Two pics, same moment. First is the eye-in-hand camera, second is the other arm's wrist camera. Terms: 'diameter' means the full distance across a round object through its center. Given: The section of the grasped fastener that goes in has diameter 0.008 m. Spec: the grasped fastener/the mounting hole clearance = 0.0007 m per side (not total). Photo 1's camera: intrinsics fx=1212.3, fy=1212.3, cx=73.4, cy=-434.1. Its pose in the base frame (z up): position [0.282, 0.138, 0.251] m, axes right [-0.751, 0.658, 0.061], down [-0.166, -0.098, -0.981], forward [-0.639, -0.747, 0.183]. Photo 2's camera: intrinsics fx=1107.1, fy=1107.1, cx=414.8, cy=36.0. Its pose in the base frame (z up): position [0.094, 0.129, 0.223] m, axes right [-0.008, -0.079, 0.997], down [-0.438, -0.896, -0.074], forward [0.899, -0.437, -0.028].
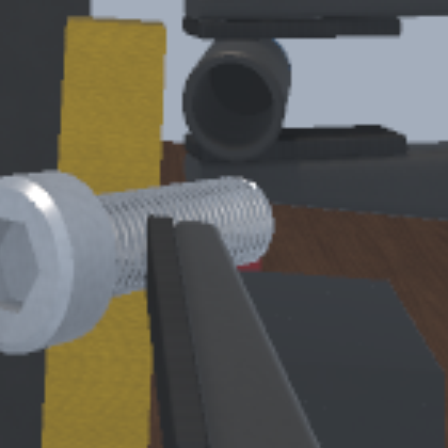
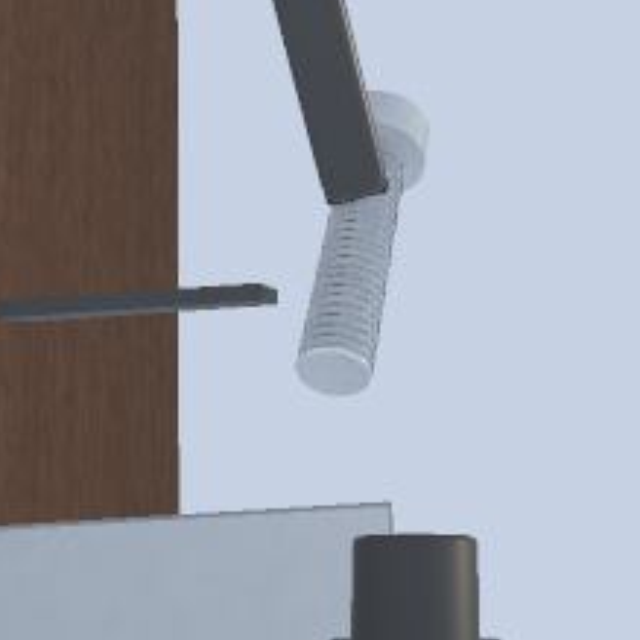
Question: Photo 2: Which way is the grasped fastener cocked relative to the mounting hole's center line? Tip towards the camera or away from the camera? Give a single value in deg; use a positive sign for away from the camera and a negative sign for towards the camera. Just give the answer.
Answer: -25
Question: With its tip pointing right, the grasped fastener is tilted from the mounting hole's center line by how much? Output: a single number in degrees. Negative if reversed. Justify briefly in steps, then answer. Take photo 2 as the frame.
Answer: Tip at (333, 374)
30 mm back along its center line: (373, 165)
If it were straight, that would be at (342, 99)
The difference has a component of 30.5 px right
At about 8.57 px/mm, that's 30.5 / 8.57 = 3.6 mm
Its back end leans asin(3.6 / 30) = 7° that way, so its tip points left
=> -7
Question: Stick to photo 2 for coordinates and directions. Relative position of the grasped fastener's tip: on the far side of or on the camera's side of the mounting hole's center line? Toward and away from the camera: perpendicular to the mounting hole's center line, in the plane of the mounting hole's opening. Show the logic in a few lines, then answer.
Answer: Tip at (333, 374), mounting hole at (415, 537)
Gap along the axis ≈ 14.7 mm
Pushed straight in, it lands at (328, 536)
Its miss has a component of 0.8 px towards the camera
Scale that way ≈ 0.54 px/mm
Offset = 0.8 / 0.54 = 1.5 mm
=> Camera's side
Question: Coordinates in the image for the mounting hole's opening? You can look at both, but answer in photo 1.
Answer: (232, 106)
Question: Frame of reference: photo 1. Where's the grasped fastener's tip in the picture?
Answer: (240, 219)
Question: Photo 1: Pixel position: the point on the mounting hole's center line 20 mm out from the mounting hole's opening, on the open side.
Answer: (217, 141)
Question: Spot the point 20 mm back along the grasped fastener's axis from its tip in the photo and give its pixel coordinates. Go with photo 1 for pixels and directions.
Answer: (129, 240)
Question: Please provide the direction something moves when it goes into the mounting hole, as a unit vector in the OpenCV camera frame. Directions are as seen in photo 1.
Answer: [0.20, 0.24, 0.95]
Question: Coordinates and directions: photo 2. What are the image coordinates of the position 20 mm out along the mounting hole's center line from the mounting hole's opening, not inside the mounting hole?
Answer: (415, 325)
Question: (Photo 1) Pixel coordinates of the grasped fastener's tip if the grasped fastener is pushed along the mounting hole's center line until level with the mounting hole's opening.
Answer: (250, 184)
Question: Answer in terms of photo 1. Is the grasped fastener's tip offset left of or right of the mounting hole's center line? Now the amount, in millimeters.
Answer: 1.7 mm right
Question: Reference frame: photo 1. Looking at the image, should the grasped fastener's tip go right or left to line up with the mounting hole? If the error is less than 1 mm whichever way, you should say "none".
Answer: Left
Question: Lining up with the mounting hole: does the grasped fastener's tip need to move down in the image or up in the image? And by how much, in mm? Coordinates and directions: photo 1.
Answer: 8.2 mm up
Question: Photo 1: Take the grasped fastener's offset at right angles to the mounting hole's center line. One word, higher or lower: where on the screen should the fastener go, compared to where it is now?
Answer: higher
